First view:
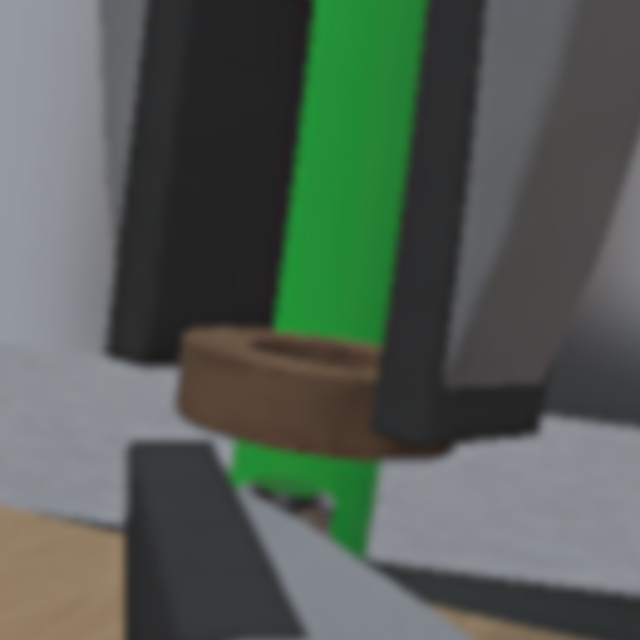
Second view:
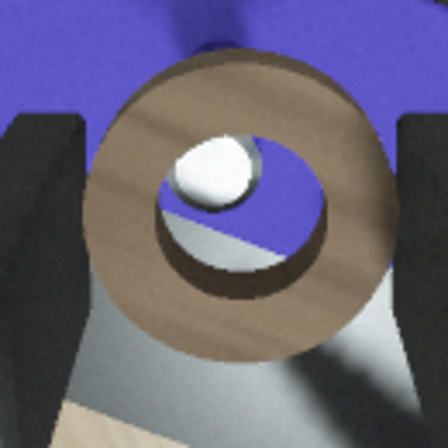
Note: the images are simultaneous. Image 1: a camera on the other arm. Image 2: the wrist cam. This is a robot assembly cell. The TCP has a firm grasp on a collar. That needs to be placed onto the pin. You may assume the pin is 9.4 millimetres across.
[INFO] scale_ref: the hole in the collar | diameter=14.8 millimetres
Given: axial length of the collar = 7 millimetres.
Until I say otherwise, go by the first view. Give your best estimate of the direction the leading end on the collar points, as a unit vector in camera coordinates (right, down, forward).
[-0.11, 0.98, 0.15]

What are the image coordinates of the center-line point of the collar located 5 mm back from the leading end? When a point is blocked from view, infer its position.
[322, 377]

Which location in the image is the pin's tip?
[287, 485]

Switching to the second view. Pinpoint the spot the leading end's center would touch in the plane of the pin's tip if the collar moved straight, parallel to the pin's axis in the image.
[241, 175]

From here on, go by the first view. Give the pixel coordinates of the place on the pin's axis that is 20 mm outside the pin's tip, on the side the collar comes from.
[316, 281]

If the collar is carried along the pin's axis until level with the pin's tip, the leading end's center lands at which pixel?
[305, 492]

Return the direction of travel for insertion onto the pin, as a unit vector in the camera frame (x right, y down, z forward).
[-0.11, 0.98, 0.15]

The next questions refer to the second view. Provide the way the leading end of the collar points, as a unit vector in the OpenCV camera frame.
[0.00, -0.17, 0.99]

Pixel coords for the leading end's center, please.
[241, 194]

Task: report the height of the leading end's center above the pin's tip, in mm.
6 mm

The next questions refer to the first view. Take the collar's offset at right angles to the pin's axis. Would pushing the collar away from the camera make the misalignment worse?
No

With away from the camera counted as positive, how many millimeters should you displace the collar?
2 mm

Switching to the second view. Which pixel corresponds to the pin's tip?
[213, 170]

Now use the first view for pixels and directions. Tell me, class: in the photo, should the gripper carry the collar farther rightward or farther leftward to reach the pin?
It should carry it farther leftward.

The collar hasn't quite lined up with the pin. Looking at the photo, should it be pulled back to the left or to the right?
It should be pulled back to the left.

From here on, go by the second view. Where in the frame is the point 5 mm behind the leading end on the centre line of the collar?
[241, 211]

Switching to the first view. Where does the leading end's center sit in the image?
[315, 428]

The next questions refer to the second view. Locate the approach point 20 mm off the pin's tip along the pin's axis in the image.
[207, 239]
